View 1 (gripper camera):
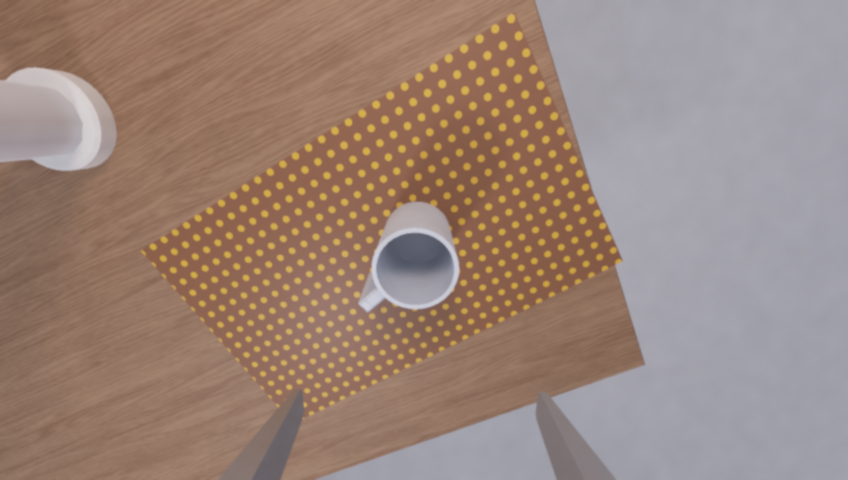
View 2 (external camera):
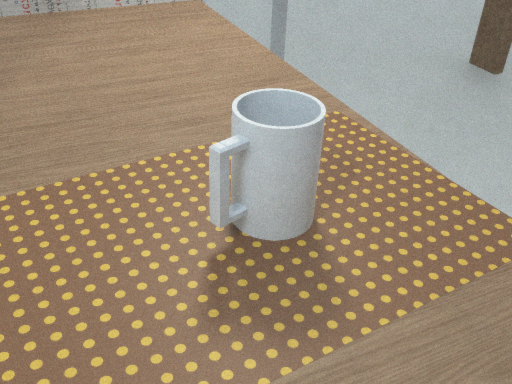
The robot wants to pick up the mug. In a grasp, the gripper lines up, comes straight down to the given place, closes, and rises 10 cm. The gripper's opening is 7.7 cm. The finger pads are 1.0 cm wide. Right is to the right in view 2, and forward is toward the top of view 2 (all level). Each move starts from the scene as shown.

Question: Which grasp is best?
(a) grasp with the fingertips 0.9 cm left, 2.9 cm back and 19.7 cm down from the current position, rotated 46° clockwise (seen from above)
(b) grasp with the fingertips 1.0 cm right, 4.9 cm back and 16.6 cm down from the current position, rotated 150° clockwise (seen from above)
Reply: (a)
